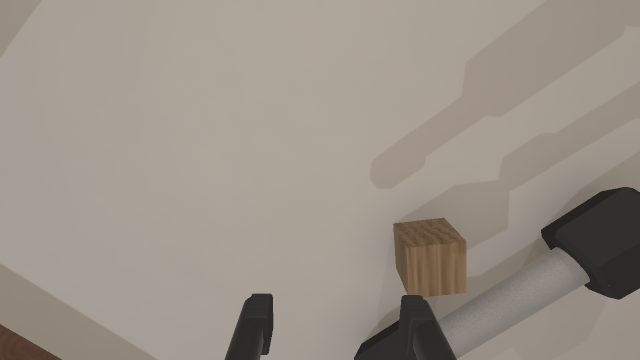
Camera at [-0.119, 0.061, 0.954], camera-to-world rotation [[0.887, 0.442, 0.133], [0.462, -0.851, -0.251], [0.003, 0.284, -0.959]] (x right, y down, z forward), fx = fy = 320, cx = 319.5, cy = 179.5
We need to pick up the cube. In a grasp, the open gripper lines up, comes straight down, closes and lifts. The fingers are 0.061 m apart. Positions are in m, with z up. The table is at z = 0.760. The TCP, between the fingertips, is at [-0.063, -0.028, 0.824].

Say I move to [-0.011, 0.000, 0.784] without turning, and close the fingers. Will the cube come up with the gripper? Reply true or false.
true

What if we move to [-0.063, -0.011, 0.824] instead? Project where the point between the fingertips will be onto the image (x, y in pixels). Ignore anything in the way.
[353, 284]

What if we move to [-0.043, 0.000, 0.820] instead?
[401, 278]

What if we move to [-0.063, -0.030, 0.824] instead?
[334, 314]

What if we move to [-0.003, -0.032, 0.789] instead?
[416, 315]

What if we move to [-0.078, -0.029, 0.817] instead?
[310, 292]

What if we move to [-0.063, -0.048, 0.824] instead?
[317, 342]

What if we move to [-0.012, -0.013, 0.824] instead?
[442, 329]

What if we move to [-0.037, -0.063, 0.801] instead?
[345, 347]
